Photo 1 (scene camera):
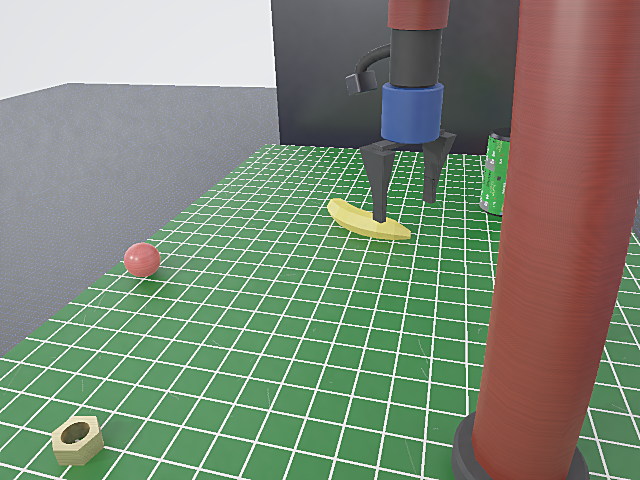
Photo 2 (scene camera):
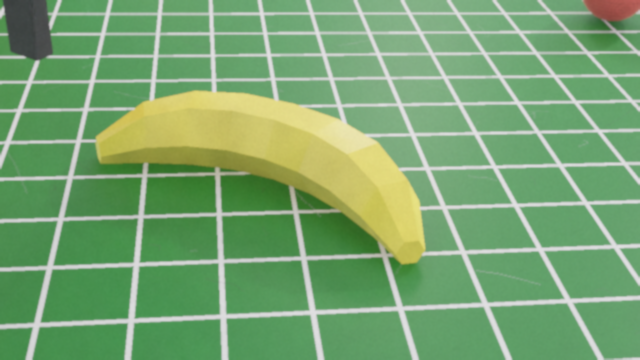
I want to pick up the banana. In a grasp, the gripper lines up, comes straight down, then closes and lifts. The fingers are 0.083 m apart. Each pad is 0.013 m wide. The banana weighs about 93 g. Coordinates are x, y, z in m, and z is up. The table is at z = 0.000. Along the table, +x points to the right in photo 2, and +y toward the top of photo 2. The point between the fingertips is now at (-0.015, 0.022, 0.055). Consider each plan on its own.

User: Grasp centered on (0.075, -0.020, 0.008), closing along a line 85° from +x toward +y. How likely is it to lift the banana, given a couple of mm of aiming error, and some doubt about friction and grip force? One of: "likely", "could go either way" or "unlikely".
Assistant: likely

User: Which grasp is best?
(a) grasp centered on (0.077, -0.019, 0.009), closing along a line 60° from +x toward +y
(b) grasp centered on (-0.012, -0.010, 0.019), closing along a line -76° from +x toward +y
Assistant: (a)

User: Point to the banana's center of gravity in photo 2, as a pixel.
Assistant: (274, 152)
